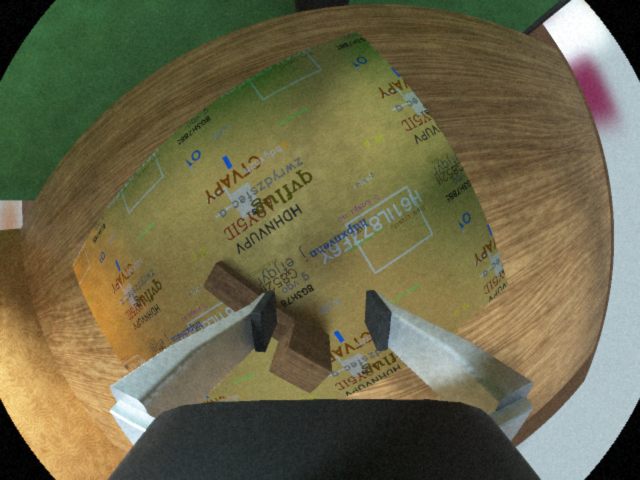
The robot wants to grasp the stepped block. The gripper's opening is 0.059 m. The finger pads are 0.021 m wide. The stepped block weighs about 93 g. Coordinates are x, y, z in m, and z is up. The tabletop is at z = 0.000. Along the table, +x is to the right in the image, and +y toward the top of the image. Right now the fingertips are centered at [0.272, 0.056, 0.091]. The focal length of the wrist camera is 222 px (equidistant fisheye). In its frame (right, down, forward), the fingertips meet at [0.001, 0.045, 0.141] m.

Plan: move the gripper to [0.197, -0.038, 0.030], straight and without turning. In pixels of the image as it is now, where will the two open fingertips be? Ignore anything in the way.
[226, 359] and [277, 364]

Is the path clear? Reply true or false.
false
